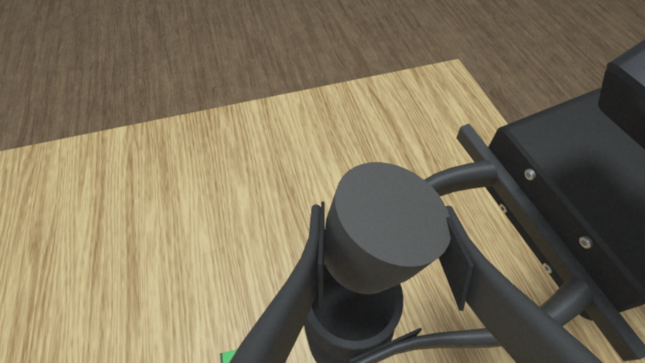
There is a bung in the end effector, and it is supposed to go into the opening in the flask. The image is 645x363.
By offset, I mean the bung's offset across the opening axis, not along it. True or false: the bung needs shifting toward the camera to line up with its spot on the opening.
True
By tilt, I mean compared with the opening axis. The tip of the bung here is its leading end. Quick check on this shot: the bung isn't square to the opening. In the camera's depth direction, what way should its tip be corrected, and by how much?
Away from the camera, 9°
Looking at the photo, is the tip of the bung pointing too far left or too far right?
It's pointing too far left.
